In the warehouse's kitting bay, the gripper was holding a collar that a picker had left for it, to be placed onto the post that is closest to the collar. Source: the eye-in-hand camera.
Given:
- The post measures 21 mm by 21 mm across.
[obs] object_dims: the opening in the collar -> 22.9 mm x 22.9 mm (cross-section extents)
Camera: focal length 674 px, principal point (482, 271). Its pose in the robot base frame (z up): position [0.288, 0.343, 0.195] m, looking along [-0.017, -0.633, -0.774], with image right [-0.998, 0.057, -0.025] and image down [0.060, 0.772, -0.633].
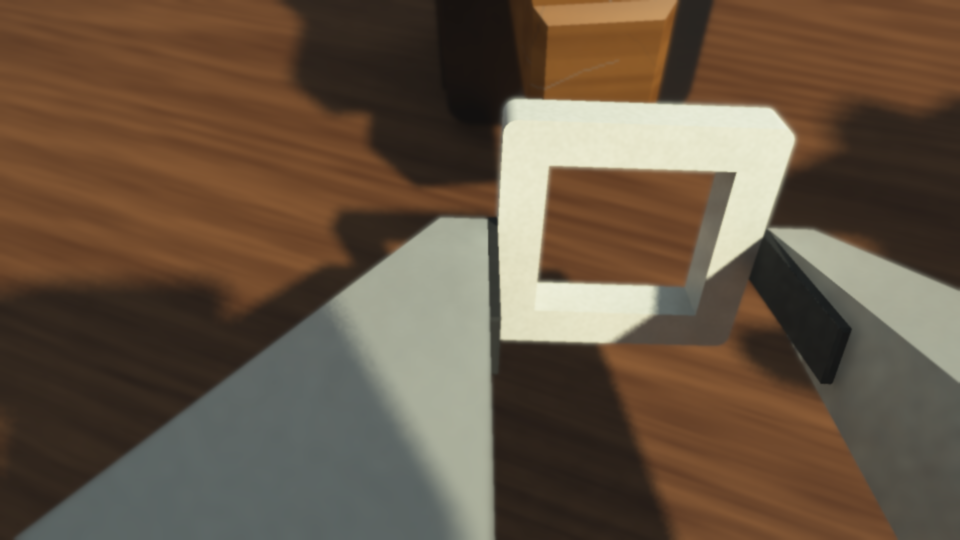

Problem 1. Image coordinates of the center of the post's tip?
(600, 73)
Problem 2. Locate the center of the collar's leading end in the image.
(620, 219)
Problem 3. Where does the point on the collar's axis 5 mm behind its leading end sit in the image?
(626, 239)
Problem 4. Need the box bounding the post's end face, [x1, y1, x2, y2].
[542, 19, 665, 120]
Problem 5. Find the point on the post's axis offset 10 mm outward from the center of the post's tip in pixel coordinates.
(611, 113)
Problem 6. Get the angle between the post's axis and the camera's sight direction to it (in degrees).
36
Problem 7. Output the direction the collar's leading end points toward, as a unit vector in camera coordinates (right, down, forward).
[0.01, -0.60, 0.80]
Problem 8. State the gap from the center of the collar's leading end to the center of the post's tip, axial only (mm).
25
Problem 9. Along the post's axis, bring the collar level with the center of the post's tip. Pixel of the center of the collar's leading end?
(592, 110)
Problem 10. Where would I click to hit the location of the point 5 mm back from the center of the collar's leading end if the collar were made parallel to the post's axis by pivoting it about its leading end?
(627, 246)
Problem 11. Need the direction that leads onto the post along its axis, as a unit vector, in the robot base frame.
[0.00, -1.00, 0.00]
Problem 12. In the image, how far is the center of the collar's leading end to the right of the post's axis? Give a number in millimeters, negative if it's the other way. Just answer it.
-3
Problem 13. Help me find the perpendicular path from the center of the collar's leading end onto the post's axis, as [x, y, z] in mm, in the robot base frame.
[-0.6, 0.0, 6.9]
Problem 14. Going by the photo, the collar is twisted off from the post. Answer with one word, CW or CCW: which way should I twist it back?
CCW
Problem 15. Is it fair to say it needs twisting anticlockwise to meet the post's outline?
Yes
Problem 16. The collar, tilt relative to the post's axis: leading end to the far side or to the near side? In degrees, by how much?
14 degrees to the far side
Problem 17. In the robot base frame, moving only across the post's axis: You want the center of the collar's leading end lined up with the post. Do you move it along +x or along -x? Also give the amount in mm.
1 mm -x
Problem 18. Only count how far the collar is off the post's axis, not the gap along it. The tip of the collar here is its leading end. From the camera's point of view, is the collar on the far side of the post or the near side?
The far side
